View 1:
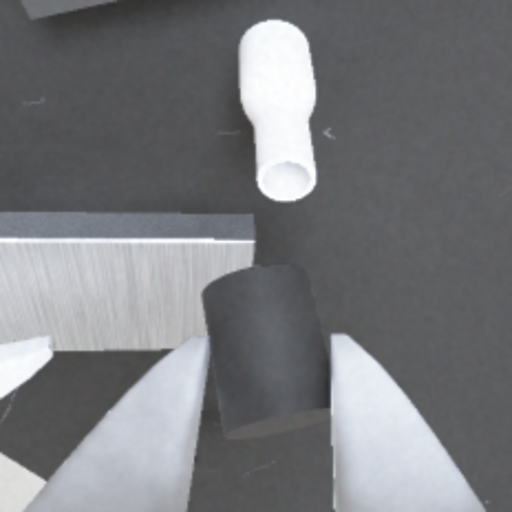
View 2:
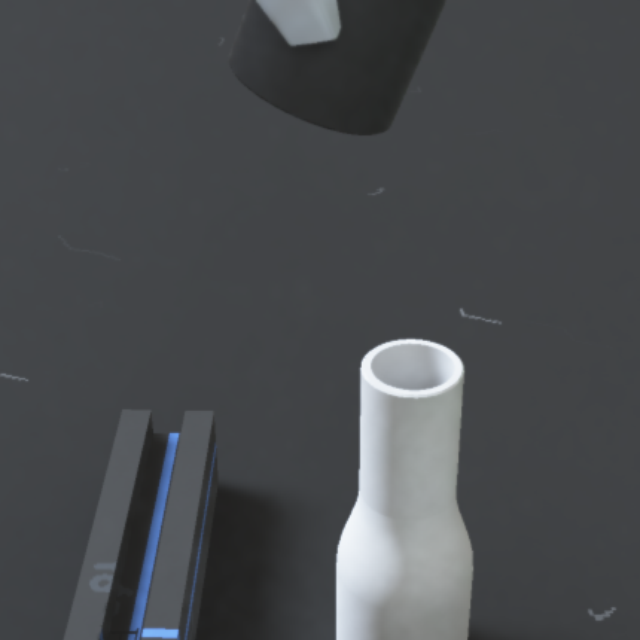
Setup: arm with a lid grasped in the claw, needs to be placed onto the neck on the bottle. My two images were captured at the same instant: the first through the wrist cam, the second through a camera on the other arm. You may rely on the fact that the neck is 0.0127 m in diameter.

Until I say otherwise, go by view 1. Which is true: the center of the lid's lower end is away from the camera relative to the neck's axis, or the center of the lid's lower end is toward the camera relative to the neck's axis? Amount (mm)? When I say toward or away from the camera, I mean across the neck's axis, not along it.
toward, 10.9 mm

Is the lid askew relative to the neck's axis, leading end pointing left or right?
left

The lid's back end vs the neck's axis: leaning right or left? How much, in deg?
right, 7°

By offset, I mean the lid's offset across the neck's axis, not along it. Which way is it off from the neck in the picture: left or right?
Left

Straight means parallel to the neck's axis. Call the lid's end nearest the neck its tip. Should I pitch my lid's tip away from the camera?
Yes.

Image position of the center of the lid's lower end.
(255,285)

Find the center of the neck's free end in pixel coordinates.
(287,179)

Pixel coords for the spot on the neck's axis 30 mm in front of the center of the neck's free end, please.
(297,286)

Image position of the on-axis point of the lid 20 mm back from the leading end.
(278,403)

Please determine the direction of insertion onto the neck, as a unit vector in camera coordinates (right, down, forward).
[-0.11, -0.72, 0.68]

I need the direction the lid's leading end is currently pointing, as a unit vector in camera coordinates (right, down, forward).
[-0.22, -0.90, 0.37]

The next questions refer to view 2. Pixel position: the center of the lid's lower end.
(310,91)

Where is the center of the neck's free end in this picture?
(412,366)

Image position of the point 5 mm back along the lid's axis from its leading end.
(328,48)

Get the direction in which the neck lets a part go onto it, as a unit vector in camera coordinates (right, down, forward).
[-0.02, 0.81, 0.58]

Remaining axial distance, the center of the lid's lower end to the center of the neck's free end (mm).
37.9 mm

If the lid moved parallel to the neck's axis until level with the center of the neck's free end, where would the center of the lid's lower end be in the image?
(313,389)

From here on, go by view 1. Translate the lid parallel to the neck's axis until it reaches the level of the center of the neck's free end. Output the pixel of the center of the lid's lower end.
(248,142)
